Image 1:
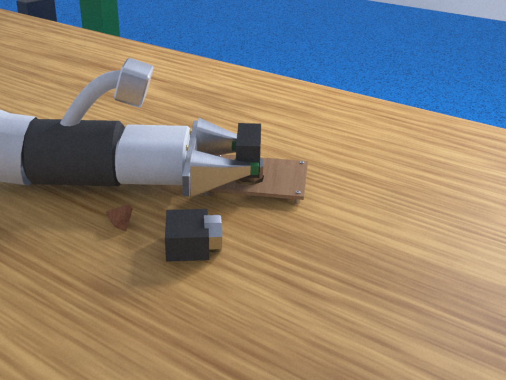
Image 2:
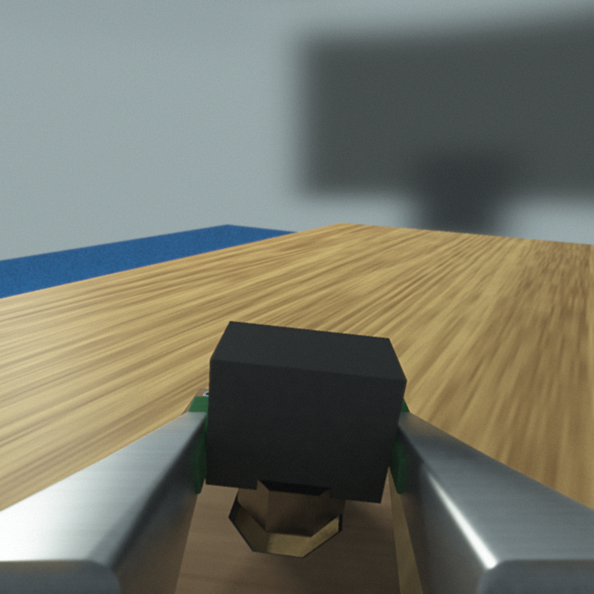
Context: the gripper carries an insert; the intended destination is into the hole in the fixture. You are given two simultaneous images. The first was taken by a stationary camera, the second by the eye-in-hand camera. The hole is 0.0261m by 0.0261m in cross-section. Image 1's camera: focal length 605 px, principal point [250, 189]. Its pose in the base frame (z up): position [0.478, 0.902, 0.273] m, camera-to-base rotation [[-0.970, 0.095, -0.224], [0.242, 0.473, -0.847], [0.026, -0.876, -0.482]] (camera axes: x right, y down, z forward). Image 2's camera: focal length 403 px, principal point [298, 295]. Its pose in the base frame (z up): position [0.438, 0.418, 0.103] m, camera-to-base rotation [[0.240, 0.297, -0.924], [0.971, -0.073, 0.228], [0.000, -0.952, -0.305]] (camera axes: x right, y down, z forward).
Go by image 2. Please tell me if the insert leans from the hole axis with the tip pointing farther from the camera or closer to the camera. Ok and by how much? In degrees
Farther, 1°
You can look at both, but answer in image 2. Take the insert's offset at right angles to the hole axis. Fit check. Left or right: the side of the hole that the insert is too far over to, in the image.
Right
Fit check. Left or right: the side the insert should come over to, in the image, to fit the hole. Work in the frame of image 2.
Left
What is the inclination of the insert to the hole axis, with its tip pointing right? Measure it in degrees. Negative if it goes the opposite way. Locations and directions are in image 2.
-6
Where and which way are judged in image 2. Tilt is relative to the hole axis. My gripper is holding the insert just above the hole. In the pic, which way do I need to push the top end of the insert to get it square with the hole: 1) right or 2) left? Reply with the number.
2
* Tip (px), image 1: [248, 174]
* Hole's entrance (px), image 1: [247, 177]
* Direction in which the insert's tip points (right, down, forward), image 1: [-0.01, 0.82, 0.57]
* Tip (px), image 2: [291, 492]
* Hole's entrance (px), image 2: [287, 504]
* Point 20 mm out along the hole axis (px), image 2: [287, 439]
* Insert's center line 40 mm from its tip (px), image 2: [308, 352]
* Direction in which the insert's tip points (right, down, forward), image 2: [-0.10, 0.94, 0.32]
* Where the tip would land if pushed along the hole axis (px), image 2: [291, 503]
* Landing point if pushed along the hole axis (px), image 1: [248, 177]
